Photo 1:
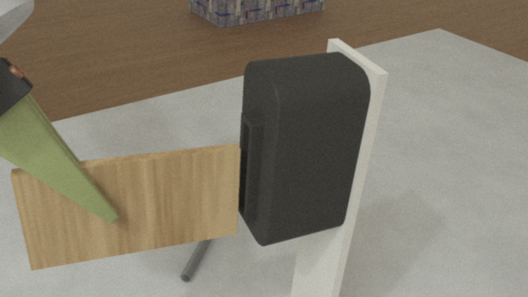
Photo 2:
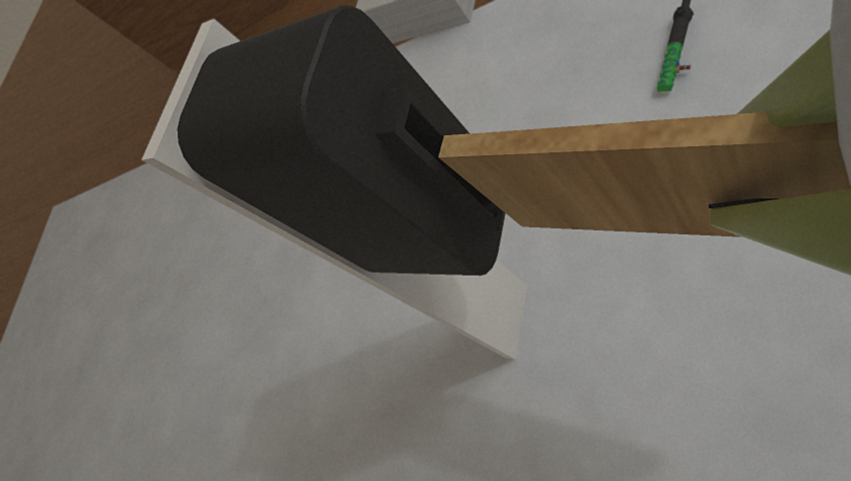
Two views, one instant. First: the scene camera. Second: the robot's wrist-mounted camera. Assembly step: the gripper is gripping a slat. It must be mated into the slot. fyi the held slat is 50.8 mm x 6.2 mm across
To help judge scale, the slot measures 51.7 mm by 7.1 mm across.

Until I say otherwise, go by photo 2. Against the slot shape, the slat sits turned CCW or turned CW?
CCW
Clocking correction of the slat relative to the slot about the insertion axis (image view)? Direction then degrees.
CW 3.8 deg
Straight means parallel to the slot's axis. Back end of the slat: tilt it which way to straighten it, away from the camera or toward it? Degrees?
Away from the camera, 3.1°
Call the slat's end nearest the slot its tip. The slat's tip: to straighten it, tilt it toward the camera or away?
Toward, by 3.1°.
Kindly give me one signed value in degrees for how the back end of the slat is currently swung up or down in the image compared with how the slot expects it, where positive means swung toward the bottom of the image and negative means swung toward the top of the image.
+3.5°
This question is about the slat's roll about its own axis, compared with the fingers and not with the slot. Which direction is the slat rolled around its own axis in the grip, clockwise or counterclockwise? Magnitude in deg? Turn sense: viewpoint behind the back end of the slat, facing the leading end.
19.3 degrees clockwise
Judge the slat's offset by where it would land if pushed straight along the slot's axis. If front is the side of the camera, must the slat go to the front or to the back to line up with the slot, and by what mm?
To the front, 10.1 mm.
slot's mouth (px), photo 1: [243, 170]
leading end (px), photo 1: [237, 190]
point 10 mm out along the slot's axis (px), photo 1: [224, 174]
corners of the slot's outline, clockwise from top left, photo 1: [243, 120], [249, 128], [243, 215], [238, 206]
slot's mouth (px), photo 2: [459, 168]
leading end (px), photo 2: [487, 186]
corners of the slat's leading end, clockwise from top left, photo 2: [443, 135], [525, 209], [521, 226], [437, 157]
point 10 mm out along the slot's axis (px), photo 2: [491, 164]
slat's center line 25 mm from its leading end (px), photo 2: [568, 186]
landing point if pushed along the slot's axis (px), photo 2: [478, 187]
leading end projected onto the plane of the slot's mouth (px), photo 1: [242, 189]
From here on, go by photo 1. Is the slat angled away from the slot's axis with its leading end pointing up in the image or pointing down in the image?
down
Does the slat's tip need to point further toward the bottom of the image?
No
